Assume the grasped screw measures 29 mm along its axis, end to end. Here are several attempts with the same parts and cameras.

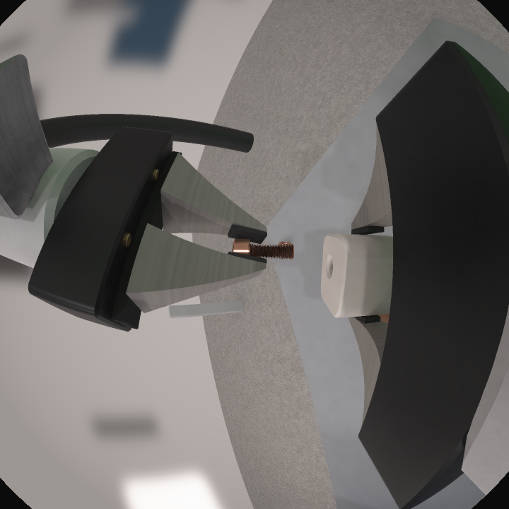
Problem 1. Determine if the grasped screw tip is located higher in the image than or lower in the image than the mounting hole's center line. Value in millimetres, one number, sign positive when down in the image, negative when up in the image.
-7

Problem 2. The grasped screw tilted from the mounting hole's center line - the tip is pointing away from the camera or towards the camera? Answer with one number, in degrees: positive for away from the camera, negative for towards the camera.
0
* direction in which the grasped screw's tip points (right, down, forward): [1.00, 0.01, -0.07]

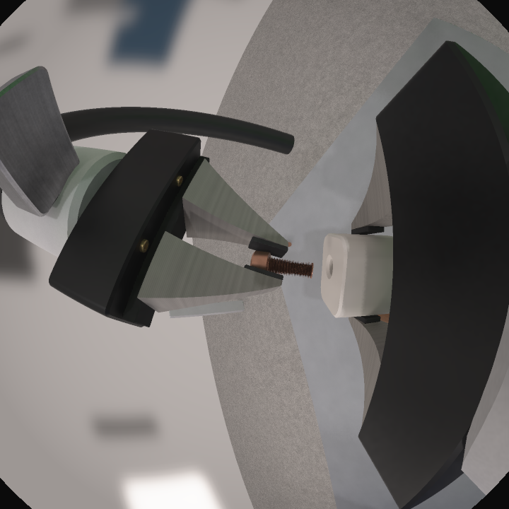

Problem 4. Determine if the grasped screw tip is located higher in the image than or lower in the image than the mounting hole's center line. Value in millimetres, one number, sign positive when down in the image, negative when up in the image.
2

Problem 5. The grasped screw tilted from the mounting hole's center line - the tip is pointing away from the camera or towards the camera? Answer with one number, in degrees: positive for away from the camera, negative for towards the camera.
-9
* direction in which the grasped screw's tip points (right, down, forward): [0.96, 0.12, -0.24]

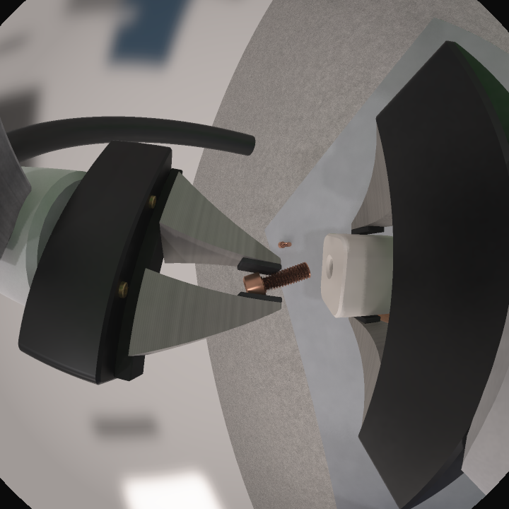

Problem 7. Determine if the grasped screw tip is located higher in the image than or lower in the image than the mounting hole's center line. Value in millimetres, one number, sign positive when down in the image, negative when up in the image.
1

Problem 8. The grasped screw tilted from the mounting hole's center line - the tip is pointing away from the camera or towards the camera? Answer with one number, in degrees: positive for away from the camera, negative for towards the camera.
4
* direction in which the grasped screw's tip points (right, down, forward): [0.95, -0.30, 0.01]

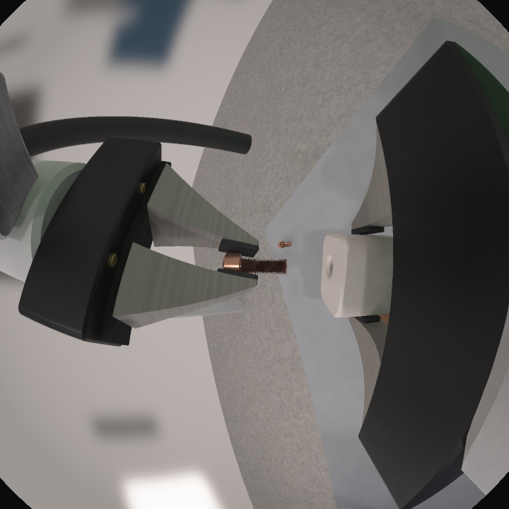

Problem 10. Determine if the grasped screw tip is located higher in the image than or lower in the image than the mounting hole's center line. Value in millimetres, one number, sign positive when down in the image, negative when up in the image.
0

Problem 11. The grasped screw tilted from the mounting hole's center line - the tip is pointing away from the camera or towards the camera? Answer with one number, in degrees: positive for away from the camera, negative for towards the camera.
0
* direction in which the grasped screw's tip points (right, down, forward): [1.00, 0.01, -0.08]

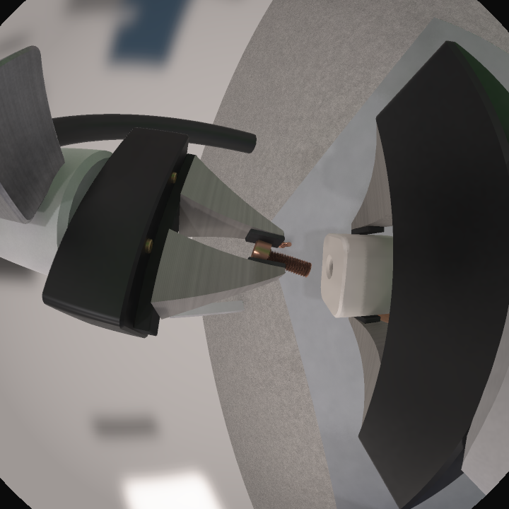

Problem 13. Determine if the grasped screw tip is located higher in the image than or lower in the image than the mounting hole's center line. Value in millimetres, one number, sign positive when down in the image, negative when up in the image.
2

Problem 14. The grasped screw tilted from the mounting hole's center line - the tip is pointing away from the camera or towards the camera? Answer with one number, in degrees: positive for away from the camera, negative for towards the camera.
3
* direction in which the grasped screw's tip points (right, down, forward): [0.94, 0.32, -0.05]
